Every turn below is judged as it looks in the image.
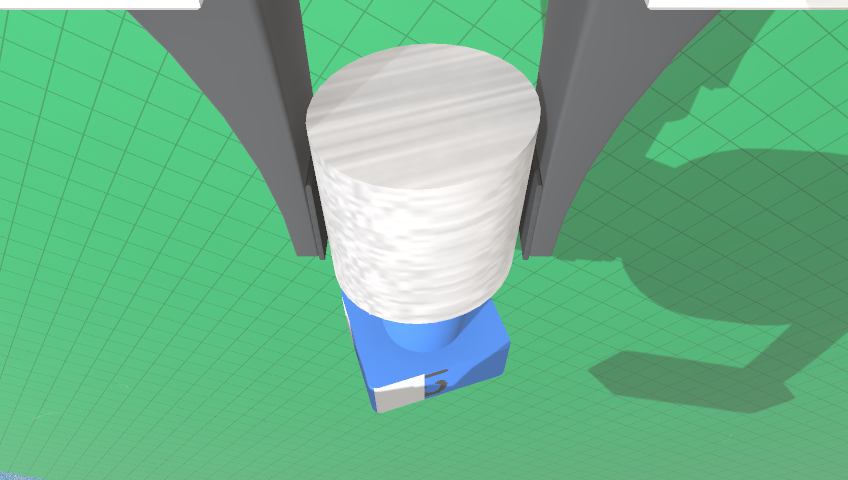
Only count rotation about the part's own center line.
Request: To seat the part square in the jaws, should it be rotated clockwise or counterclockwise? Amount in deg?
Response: 18° clockwise

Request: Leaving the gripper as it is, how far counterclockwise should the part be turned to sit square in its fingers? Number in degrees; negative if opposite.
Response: -18
